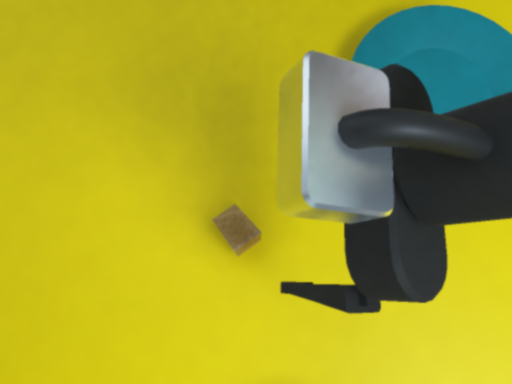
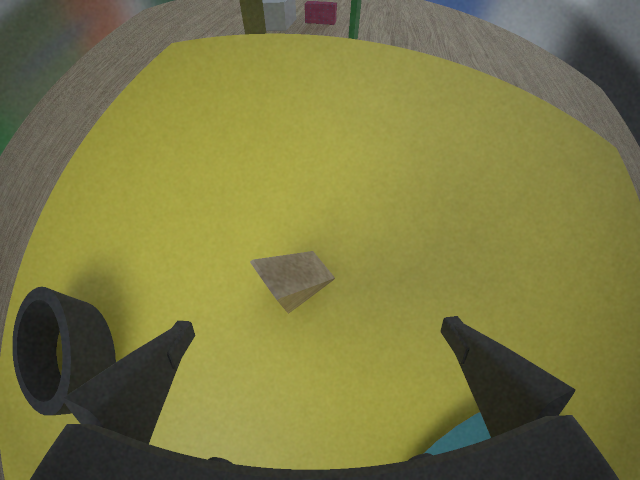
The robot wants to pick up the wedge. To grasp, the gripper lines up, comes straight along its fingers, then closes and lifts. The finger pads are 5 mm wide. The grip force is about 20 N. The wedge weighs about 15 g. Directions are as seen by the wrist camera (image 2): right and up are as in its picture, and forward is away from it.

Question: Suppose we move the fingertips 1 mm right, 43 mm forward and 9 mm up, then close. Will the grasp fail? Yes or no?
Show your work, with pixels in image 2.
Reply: Open fingertips: (226, 291) and (411, 288)
Their height above the table: 26 mm
Way in: clear.
The fingers overlap it by 16 mm from their tips.
They meet a corner or a slope.
That's too steep for friction to hold.
Answer: Yes
